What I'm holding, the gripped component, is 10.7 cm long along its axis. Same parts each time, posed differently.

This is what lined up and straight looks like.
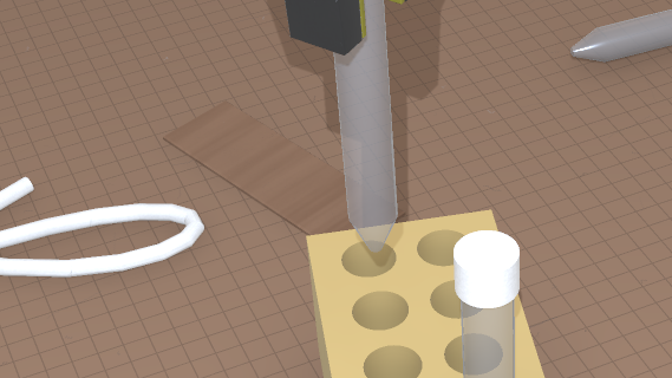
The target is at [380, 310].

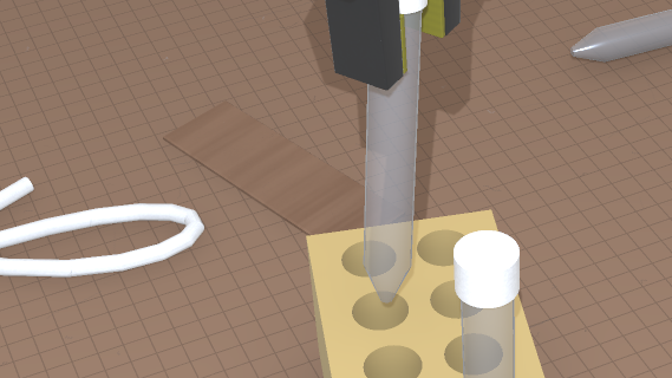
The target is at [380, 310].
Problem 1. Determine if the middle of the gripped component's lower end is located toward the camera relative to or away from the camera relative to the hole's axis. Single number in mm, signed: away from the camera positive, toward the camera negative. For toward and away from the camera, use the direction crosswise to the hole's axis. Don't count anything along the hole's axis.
-1

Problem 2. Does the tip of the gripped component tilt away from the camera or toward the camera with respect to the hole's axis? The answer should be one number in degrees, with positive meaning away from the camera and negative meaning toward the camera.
-9

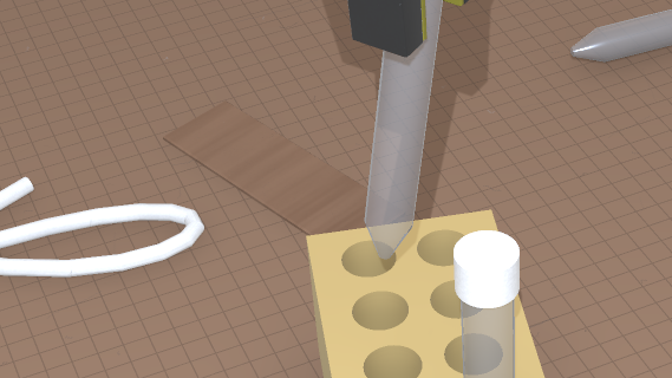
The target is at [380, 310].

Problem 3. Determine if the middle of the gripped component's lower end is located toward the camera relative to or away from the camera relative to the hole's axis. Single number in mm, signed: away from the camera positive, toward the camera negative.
3

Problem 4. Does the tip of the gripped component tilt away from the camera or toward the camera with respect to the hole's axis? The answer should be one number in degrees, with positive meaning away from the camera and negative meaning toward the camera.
-2

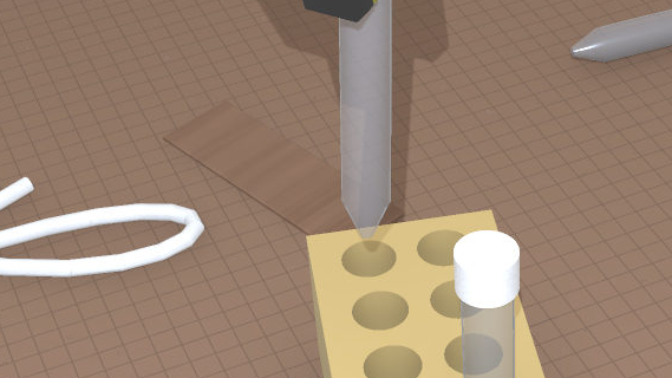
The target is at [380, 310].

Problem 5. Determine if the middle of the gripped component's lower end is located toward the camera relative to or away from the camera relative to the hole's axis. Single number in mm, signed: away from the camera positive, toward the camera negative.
4

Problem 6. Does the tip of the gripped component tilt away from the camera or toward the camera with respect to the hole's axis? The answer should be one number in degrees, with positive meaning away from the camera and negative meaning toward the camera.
-6

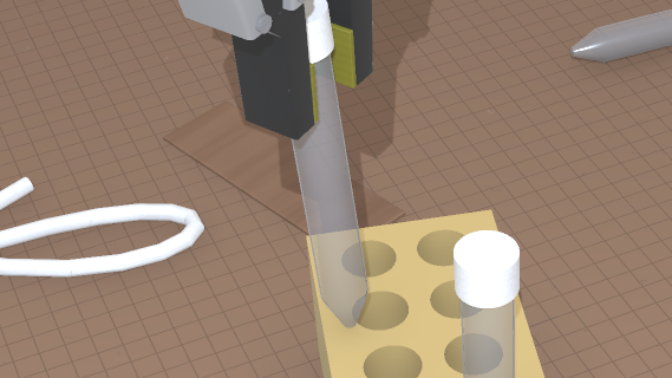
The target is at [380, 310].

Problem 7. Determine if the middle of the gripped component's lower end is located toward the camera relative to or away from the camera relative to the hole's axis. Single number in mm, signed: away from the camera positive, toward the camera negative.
-5

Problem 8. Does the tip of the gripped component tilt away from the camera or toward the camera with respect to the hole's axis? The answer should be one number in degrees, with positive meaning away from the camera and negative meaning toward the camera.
-3

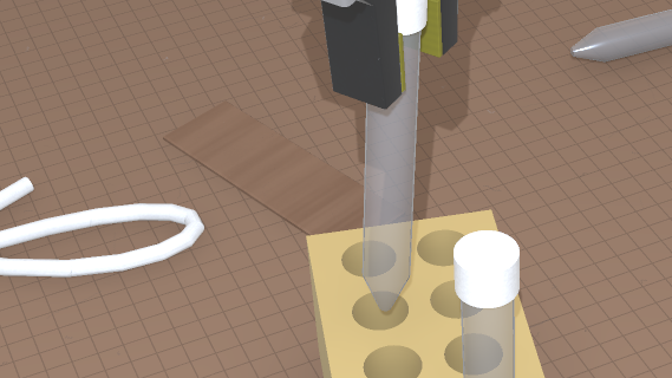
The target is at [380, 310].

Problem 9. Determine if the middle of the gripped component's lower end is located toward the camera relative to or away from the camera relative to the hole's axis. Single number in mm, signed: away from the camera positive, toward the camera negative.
-1

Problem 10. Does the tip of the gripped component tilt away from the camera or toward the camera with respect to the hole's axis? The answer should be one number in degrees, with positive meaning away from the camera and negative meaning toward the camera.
-5

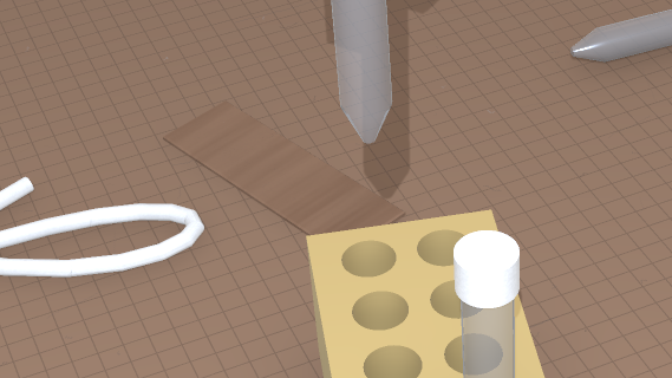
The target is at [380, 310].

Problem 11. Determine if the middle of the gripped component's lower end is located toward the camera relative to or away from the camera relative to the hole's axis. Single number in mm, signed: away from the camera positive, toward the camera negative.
0

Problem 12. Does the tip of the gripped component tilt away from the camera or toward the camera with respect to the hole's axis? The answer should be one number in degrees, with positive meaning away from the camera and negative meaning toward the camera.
0
